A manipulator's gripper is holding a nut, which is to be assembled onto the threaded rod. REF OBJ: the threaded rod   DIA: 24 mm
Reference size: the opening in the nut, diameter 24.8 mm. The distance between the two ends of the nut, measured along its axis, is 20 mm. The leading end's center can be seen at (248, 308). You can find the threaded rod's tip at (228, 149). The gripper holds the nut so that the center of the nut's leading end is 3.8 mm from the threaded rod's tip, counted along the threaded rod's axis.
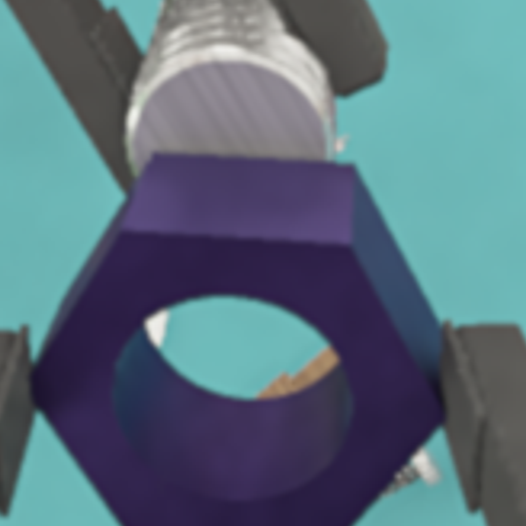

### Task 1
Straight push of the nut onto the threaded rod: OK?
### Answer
No. Tilt the nut's back end 2.8 degrees to the right and 6.1 degrees further from the camera, pivoting on its leading end. Shift the nut 4.3 mm to the left and 18.6 mm nearer to the camera. Then slide it straight on.
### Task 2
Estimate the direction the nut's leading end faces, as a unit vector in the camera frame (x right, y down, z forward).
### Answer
[0.14, -0.48, 0.86]
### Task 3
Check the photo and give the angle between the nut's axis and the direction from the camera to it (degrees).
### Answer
29.4 degrees
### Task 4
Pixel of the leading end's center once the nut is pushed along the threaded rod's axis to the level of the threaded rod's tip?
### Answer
(250, 289)
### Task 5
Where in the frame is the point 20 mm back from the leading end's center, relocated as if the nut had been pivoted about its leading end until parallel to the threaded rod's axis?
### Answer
(238, 419)
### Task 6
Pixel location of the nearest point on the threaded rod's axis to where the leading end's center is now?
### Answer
(226, 166)
